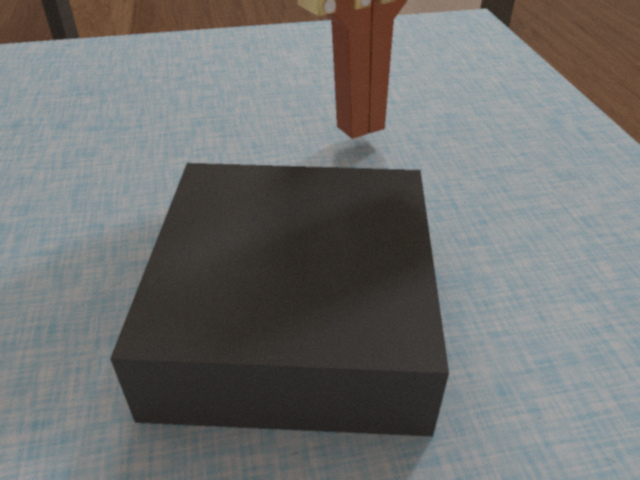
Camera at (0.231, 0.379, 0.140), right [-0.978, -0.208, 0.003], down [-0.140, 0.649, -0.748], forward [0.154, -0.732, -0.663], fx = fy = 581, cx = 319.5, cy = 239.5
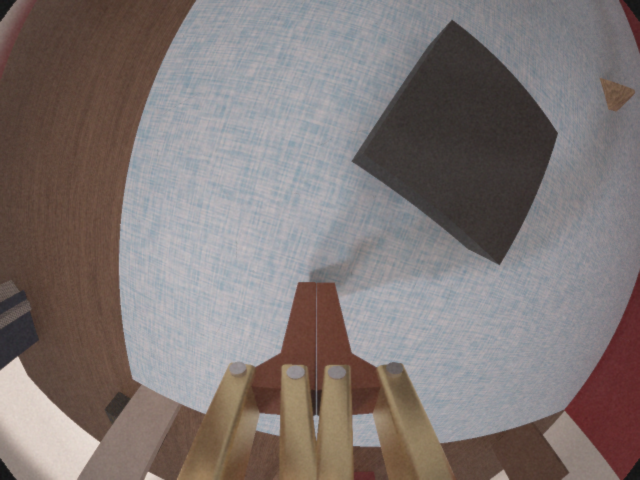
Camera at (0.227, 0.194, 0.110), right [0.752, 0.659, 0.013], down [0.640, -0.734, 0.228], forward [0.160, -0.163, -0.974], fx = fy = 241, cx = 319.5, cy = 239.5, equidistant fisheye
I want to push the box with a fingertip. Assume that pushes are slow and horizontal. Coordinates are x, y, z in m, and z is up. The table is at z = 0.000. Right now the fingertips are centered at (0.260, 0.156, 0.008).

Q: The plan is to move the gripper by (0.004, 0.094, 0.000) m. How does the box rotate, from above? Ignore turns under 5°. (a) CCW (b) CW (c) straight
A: c

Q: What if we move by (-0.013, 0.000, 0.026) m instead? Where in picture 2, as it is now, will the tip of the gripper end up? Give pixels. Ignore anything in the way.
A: (289, 306)
